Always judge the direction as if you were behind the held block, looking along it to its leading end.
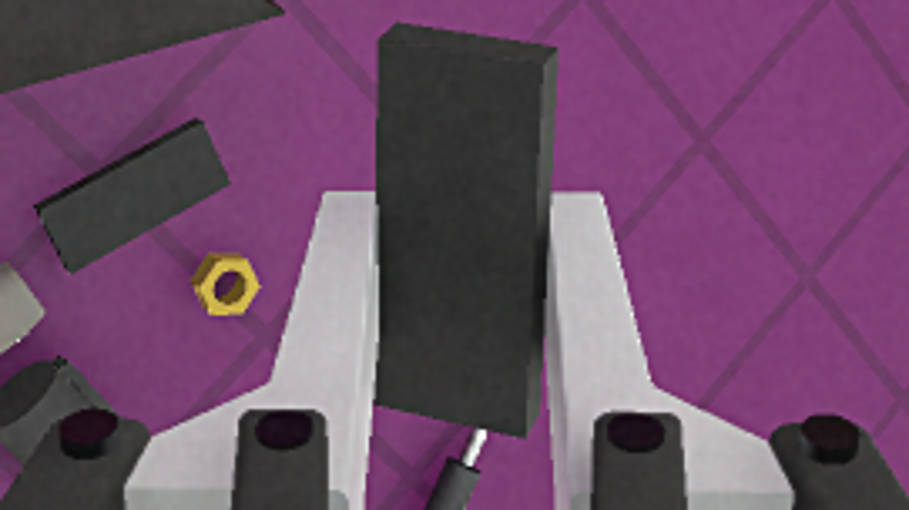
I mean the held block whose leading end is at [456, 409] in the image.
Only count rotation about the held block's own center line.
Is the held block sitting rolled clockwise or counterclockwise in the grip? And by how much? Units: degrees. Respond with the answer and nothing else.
19° clockwise
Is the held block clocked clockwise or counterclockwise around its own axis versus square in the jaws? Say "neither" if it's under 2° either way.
Clockwise
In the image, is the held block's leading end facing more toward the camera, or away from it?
Away
